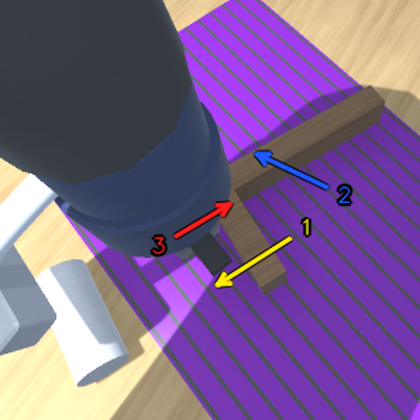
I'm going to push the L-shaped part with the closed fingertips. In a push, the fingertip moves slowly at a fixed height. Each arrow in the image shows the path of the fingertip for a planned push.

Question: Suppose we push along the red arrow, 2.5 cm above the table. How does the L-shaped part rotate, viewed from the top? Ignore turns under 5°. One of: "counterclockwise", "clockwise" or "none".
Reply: none
